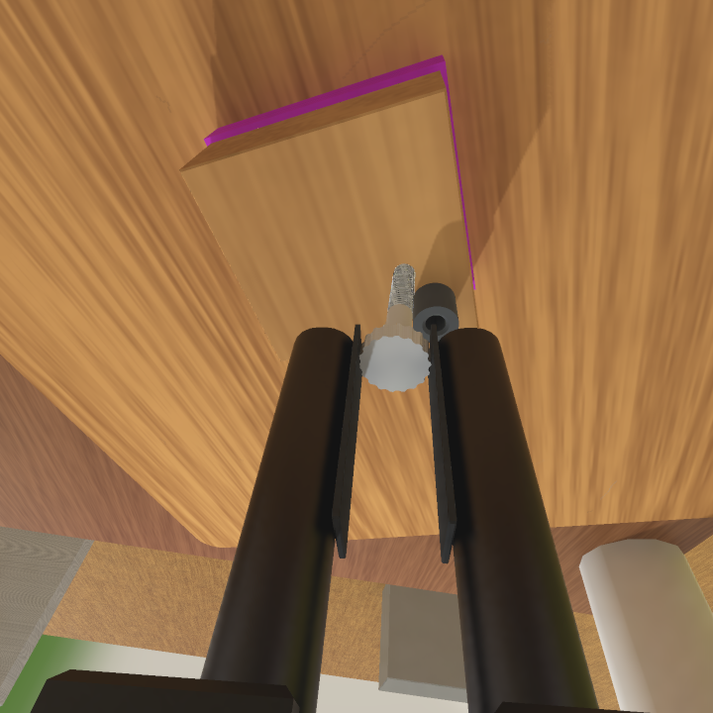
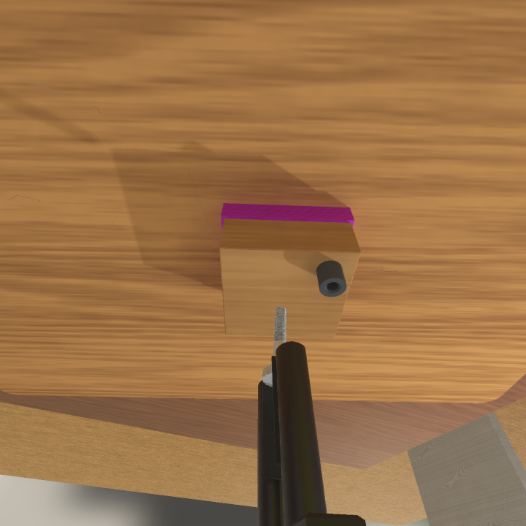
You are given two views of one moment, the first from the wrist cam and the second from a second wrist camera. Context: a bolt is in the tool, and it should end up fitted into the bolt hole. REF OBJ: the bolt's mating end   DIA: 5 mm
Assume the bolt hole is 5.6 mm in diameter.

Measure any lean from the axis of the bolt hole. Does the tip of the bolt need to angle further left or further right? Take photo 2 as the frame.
Further left

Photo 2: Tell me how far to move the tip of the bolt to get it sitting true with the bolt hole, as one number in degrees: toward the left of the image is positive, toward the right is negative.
3.7°

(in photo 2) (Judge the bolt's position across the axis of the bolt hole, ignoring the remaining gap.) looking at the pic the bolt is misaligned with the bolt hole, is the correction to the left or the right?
to the right
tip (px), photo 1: (404, 273)
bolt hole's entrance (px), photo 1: (435, 325)
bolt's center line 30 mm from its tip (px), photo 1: (395, 355)
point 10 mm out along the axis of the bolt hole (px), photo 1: (437, 348)
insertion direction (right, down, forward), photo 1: [0.09, -0.65, 0.75]
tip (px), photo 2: (280, 310)
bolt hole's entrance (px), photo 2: (332, 287)
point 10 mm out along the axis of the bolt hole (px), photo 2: (336, 304)
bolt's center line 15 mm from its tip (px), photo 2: (279, 339)
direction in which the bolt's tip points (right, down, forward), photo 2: [0.06, -0.69, 0.73]
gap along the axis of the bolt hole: 11.2 mm
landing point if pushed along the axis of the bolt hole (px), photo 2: (280, 291)
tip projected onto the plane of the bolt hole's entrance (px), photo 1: (404, 249)

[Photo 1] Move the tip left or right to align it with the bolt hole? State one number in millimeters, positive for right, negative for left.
+7.1

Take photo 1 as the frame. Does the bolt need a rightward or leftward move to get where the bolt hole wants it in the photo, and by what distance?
Rightward, 7.1 mm

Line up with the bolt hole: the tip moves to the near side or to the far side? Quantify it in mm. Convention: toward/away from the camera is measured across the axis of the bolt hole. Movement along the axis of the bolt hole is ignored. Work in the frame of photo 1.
far side, 23.4 mm
